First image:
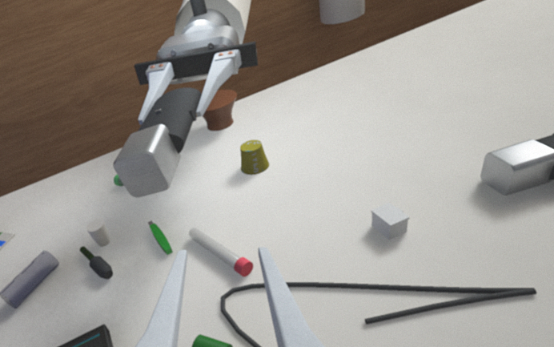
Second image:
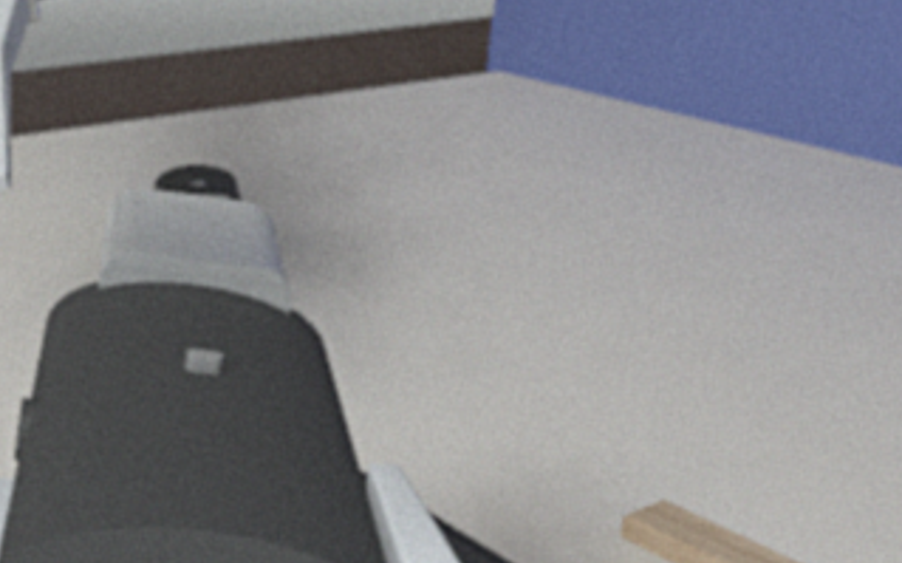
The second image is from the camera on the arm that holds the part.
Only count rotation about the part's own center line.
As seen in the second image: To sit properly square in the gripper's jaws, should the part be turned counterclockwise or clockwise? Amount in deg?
Counterclockwise, 11.0°
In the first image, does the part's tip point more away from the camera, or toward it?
Toward
